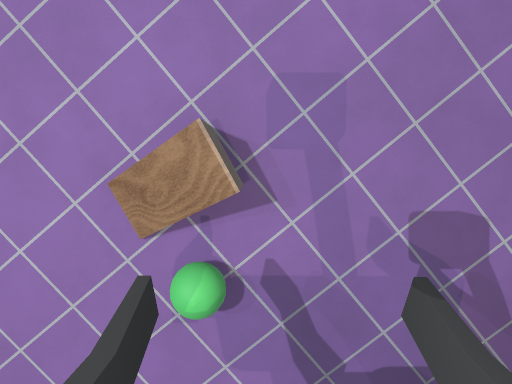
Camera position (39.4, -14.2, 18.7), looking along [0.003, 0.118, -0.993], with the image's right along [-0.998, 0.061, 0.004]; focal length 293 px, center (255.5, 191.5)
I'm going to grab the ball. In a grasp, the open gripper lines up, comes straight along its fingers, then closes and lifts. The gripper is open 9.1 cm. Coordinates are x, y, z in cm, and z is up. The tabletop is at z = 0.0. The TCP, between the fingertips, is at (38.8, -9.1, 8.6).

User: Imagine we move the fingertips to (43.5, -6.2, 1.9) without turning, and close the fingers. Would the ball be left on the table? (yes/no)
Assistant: no
